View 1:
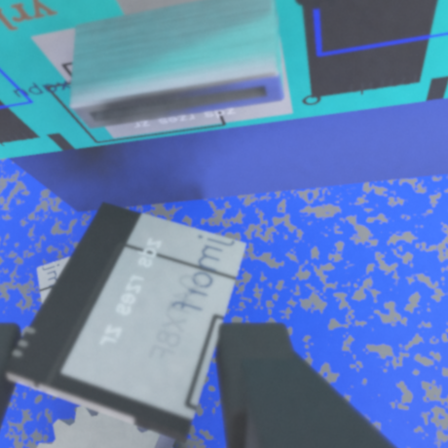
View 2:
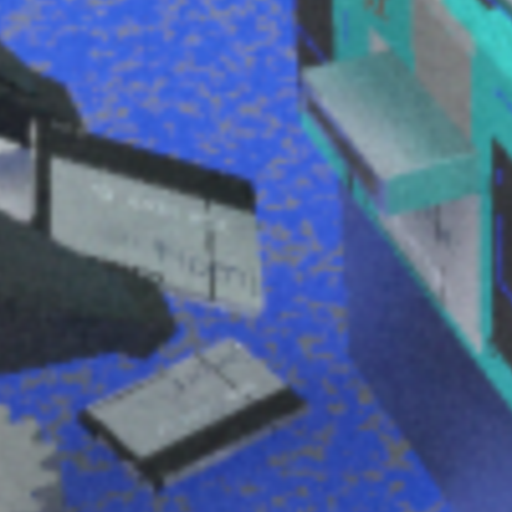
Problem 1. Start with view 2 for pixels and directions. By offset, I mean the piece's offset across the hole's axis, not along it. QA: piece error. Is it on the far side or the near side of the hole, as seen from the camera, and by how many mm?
Far side, 15 mm

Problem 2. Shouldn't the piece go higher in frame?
Yes

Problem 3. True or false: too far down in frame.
True

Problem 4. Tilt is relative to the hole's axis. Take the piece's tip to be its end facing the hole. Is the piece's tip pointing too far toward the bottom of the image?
Yes

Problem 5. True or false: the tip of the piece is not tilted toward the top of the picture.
True

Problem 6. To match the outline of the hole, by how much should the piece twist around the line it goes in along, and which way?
Anticlockwise, 17°.

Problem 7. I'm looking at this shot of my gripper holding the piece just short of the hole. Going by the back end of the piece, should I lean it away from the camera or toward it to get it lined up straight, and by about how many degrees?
Away from the camera, 9°
